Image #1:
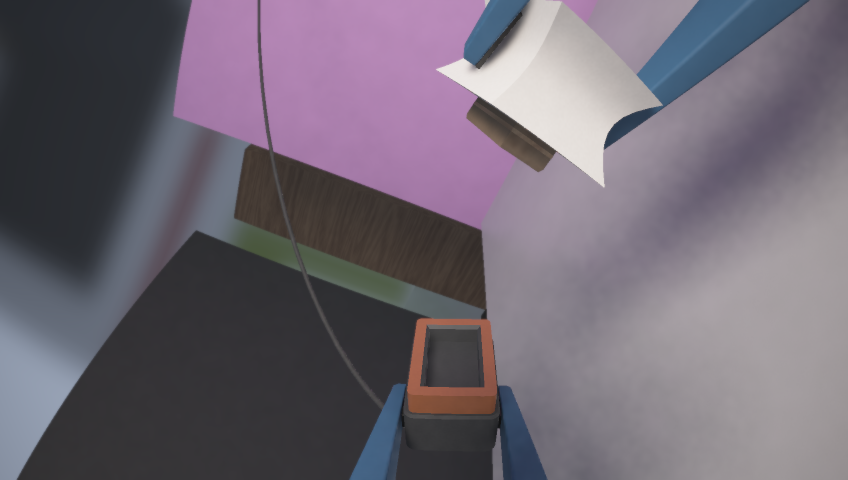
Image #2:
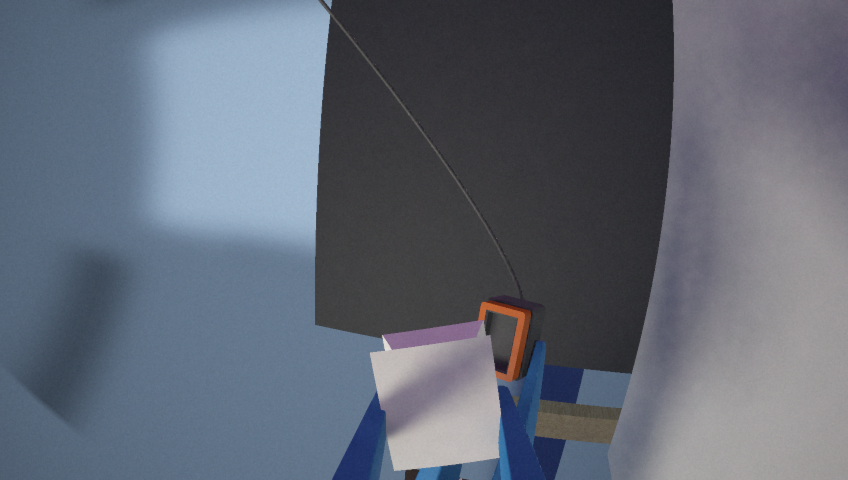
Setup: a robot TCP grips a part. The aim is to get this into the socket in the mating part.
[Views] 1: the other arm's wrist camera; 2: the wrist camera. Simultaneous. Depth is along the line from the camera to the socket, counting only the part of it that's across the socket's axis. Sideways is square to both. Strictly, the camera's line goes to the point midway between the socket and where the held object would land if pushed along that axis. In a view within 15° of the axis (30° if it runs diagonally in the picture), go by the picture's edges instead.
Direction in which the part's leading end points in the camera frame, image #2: [0.06, 0.00, 1.00]
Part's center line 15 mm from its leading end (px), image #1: (535, 92)
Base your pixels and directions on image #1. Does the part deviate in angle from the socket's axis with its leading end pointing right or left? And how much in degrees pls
33° left
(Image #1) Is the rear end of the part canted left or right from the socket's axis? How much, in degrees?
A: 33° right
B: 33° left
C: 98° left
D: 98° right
A
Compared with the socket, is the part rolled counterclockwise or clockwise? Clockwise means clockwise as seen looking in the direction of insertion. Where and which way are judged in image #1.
Counterclockwise
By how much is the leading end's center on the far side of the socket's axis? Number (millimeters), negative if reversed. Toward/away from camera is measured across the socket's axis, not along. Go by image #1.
1.7
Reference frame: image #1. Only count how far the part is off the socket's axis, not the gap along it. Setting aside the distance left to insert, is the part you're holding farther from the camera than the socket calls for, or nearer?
Farther
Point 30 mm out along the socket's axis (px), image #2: (464, 353)
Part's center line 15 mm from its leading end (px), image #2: (441, 391)
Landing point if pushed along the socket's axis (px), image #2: (516, 345)
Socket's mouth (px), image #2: (496, 342)
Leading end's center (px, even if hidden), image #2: (441, 376)
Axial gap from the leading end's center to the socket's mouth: 62.9 mm
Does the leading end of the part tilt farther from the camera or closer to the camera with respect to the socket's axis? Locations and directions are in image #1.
Closer
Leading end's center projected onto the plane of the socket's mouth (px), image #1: (488, 351)
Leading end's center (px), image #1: (499, 143)
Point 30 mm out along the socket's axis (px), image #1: (454, 266)
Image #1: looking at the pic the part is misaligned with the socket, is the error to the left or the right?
to the right
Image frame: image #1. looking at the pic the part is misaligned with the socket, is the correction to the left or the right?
to the left
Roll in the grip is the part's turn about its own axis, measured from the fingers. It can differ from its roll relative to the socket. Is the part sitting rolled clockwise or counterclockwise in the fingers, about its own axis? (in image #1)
Counterclockwise
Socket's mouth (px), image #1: (453, 353)
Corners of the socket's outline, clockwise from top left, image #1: (429, 326), (477, 327), (480, 385), (423, 384)
